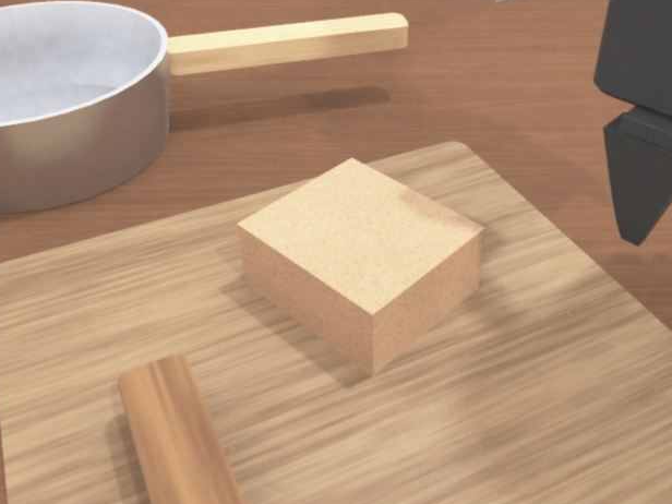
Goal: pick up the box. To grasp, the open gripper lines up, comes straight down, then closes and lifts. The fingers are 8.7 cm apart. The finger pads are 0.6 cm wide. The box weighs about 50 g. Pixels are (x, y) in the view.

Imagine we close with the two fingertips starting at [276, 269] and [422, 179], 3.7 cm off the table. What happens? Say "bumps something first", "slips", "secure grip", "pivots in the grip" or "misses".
misses
